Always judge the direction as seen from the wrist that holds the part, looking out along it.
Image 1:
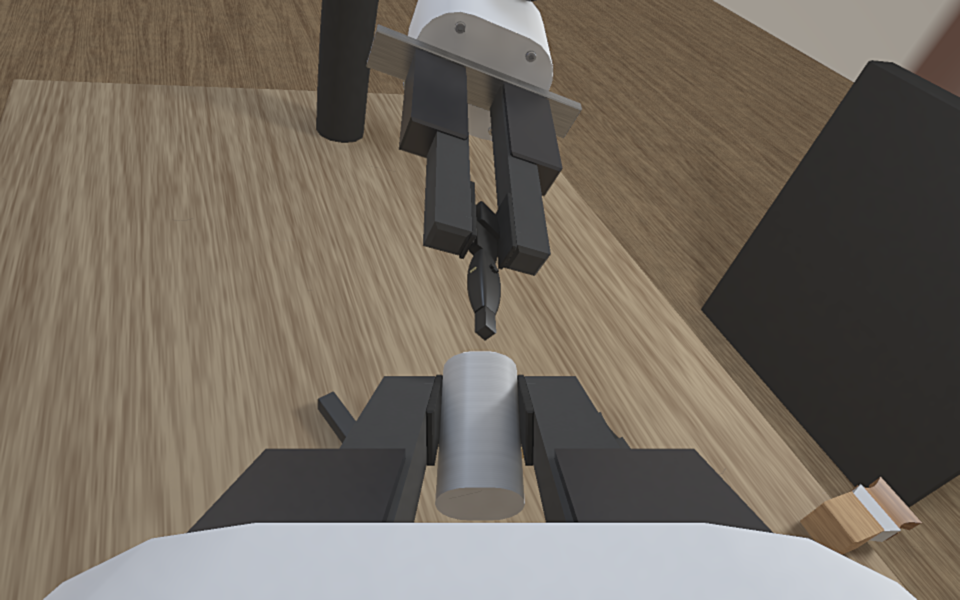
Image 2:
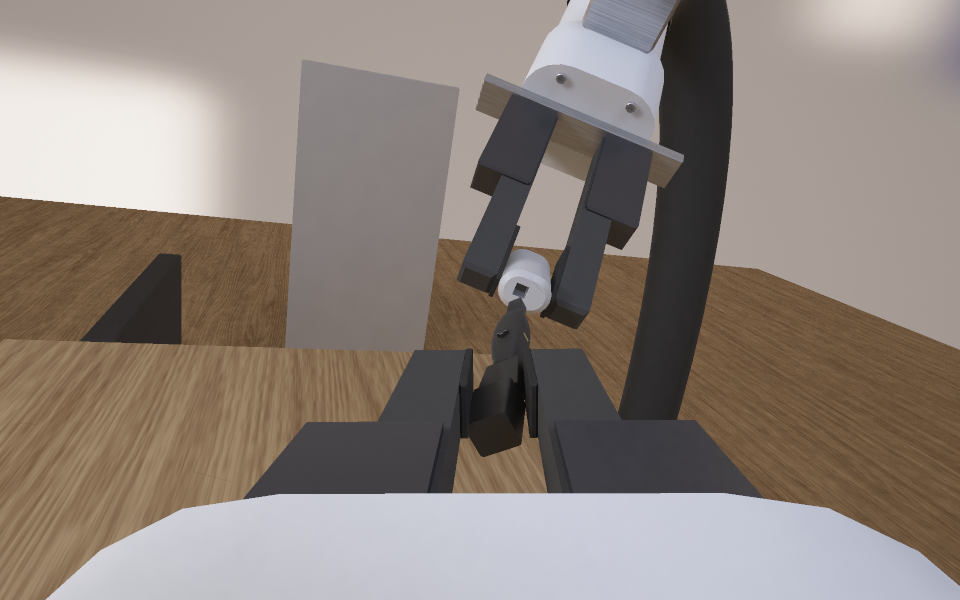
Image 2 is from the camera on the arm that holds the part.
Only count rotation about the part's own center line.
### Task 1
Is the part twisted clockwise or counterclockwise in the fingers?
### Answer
counterclockwise

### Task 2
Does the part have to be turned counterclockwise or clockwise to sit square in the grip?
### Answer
clockwise
